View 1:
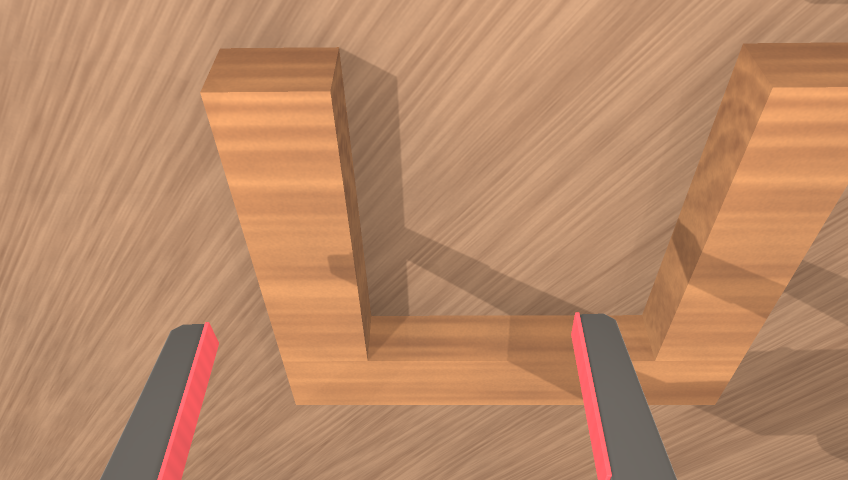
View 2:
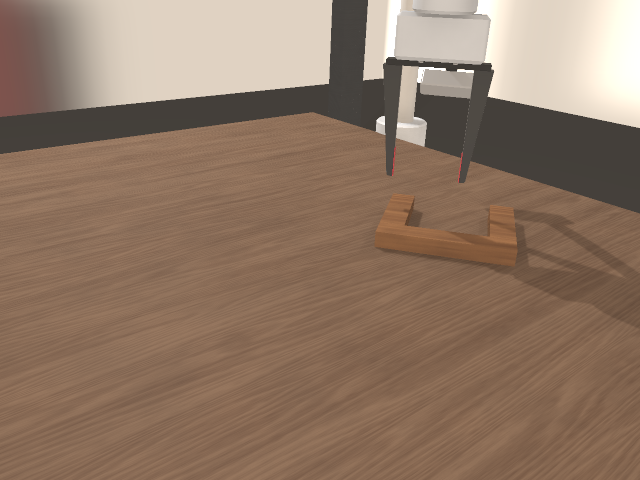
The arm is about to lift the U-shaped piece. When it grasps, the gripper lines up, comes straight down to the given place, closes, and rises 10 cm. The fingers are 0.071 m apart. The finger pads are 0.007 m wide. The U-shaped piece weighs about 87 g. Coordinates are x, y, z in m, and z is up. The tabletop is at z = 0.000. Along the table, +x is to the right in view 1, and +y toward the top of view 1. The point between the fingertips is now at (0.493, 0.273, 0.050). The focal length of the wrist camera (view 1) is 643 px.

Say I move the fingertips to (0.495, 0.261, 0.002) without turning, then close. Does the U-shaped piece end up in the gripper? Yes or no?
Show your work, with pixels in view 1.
Open fingertips: (276, 209) and (545, 200)
Their height above the table: 0.002 m
Way in: a finger hits the U-shaped piece at (266, 260).
Answer: No

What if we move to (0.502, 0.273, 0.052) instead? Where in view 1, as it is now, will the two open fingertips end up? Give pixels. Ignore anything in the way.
(259, 338) and (622, 329)
